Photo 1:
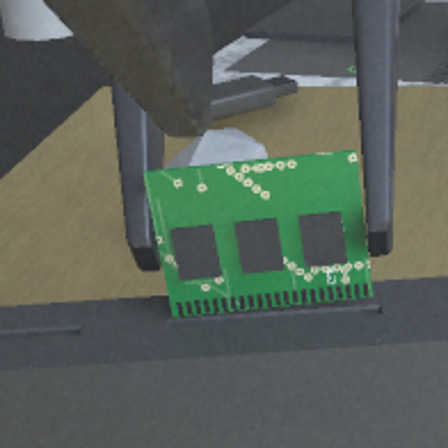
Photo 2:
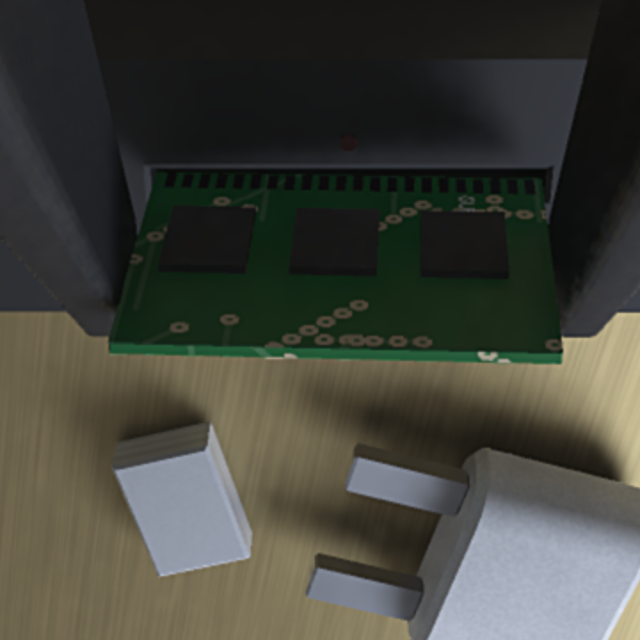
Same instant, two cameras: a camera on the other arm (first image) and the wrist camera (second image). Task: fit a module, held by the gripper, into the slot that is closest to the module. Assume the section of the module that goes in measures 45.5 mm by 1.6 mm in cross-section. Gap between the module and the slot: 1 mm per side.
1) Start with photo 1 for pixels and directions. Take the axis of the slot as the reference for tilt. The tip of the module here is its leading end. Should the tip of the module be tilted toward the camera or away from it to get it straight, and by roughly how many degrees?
Toward the camera, 4°
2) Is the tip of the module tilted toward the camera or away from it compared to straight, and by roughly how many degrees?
Away from the camera, 4°
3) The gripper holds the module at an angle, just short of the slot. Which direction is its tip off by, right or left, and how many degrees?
Right, 3 degrees
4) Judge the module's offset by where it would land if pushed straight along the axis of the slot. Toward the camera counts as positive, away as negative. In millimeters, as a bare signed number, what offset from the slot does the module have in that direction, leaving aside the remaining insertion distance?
-1.3
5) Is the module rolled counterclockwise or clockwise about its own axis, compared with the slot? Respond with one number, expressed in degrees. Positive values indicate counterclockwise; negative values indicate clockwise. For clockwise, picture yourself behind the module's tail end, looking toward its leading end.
0
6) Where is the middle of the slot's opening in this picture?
(274,316)
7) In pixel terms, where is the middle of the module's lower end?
(273,306)
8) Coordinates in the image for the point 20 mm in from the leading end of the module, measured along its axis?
(260,228)
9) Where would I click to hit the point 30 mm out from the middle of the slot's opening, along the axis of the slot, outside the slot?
(261,193)
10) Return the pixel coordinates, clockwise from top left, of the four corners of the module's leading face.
(175,314), (371,294), (372,297), (174,318)
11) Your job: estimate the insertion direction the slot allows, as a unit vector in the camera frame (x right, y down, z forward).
[0.05, 0.89, 0.45]
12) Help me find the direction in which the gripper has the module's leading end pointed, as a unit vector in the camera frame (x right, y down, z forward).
[0.09, 0.85, 0.52]
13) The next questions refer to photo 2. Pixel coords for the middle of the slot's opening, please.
(348,184)
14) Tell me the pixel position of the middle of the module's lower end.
(348,180)
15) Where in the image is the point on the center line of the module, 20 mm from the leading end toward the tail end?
(341,268)
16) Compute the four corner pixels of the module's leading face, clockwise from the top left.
(159,171), (538,178), (537,190), (160,183)
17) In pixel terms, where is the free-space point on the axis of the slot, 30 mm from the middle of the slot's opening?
(349,302)
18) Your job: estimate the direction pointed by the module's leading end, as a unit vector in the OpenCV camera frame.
[0.04, -0.65, 0.76]
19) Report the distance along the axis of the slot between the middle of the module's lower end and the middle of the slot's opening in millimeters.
2.0 mm
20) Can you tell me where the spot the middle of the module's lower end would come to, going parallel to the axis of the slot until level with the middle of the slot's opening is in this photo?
(348,173)
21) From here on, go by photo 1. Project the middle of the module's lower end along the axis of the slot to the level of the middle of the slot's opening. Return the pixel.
(274,313)
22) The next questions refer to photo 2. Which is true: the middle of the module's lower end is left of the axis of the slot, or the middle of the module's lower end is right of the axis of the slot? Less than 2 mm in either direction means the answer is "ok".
ok
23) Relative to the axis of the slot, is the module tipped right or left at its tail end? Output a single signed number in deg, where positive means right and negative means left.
-2
